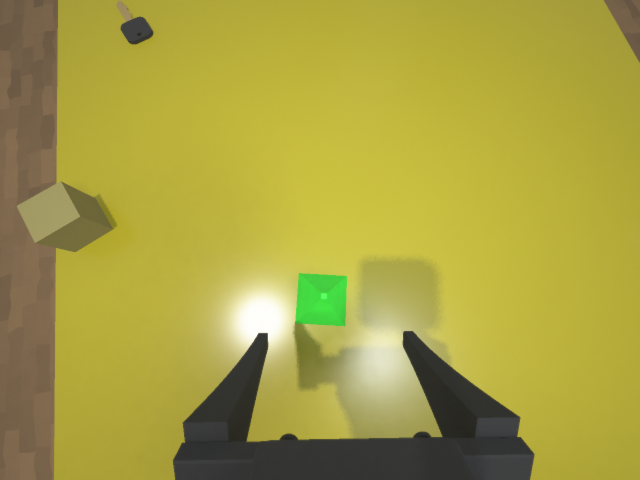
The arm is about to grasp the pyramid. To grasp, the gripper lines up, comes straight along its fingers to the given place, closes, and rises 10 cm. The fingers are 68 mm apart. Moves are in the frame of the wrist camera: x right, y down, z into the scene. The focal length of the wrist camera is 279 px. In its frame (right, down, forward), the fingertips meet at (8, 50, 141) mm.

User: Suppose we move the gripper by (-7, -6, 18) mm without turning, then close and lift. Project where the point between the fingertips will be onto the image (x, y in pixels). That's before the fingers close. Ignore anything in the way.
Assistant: (322, 316)

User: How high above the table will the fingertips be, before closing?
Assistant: 45 mm

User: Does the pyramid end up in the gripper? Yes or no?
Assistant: No

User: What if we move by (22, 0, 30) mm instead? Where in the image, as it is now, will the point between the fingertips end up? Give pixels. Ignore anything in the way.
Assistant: (369, 321)

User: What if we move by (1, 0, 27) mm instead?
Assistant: (334, 322)
